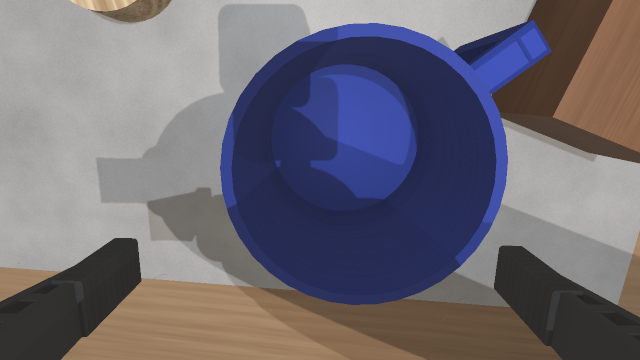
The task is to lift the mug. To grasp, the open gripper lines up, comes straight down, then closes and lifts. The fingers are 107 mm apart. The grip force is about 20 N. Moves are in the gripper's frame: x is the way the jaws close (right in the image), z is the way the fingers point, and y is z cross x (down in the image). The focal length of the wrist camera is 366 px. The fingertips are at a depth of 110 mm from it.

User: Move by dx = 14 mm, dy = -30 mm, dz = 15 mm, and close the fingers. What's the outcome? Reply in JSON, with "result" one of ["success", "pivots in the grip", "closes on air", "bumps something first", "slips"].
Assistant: {"result": "success"}

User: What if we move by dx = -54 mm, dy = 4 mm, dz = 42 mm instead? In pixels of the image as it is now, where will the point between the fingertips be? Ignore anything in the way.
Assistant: (189, 225)

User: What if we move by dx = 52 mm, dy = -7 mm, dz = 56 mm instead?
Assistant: (436, 196)

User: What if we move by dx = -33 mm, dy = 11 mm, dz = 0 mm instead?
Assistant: (211, 295)

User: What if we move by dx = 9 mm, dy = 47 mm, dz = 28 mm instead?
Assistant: (338, 339)

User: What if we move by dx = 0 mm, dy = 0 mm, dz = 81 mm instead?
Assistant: (319, 193)
